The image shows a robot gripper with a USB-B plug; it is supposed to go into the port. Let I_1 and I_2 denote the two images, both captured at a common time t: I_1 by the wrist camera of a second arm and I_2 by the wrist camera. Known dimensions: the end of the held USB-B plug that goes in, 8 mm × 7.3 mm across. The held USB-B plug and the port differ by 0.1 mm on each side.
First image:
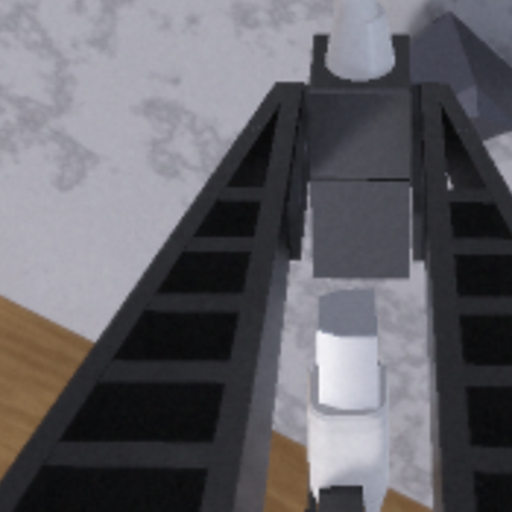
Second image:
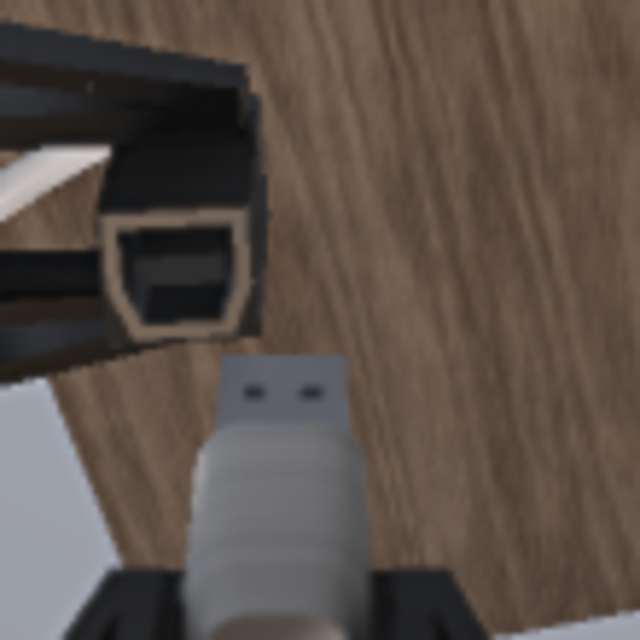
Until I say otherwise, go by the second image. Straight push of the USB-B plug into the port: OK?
Not yet. Twist the USB-B plug 3 degrees counterclockwise, as seen from its tail end. Move the USB-B plug 8 mm left and 1 mm towards the camera. Then push it straight in.
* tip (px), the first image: (346, 311)
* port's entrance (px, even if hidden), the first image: (362, 243)
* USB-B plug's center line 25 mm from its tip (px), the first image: (349, 459)
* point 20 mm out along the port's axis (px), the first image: (363, 378)
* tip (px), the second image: (285, 406)
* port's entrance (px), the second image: (178, 275)
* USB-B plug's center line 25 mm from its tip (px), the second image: (278, 608)
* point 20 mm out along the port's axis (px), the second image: (160, 399)
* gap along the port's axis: 17 mm
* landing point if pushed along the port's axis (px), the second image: (289, 297)
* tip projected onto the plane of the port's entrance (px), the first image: (344, 196)
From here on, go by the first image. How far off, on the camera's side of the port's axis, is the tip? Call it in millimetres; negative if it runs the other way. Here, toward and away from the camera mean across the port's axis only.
-8
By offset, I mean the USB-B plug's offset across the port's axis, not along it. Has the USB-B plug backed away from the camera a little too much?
Yes
